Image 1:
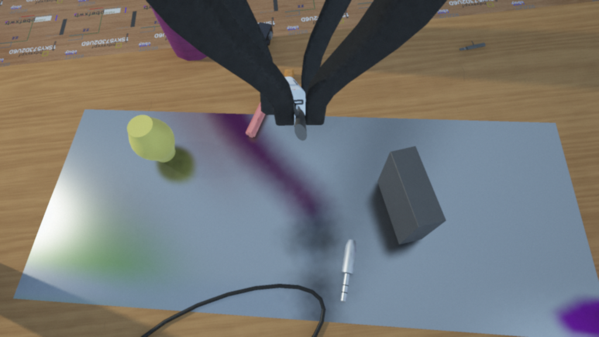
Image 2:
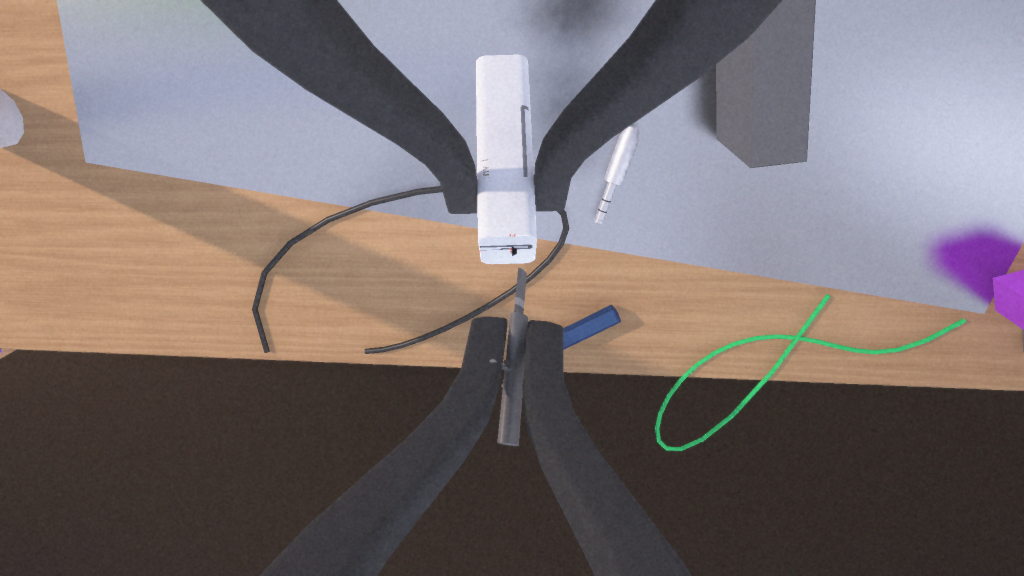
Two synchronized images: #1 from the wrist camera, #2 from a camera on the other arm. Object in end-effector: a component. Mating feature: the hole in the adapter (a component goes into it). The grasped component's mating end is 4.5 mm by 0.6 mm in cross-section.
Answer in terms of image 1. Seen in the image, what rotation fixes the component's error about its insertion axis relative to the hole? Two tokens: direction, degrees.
clockwise 23
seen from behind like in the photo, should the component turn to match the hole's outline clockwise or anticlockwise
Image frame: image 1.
clockwise
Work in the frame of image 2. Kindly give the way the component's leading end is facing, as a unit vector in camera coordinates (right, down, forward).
[0.09, -0.94, 0.34]
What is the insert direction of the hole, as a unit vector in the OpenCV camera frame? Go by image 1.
[-0.12, -0.37, 0.92]
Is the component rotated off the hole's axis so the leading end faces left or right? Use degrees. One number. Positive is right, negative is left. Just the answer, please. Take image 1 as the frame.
7
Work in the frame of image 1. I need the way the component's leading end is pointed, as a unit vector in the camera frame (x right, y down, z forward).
[0.00, -0.37, 0.93]
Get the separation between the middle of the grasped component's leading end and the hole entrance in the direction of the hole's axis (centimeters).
0.48 cm
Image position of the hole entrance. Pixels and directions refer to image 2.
[514, 251]
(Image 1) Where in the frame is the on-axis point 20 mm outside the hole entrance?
[300, 117]
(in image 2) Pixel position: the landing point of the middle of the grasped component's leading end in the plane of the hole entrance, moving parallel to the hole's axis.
[522, 251]
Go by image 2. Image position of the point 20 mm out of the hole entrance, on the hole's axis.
[517, 337]
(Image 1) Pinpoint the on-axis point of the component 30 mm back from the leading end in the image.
[300, 126]
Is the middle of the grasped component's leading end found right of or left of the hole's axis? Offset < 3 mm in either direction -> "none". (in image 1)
none
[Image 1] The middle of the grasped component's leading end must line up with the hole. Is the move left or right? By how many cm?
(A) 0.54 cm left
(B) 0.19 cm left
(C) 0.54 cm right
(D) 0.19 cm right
B
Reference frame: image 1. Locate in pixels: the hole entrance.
[294, 107]
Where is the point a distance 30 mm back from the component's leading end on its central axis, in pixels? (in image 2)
[511, 405]
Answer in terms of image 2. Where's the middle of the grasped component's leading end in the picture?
[523, 270]
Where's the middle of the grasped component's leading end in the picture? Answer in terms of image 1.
[300, 109]
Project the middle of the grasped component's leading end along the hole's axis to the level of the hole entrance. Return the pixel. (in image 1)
[298, 107]
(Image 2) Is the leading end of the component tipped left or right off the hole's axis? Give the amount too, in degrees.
right, 7°
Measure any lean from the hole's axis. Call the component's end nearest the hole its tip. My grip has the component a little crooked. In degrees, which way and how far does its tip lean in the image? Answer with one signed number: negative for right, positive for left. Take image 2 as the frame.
-7°
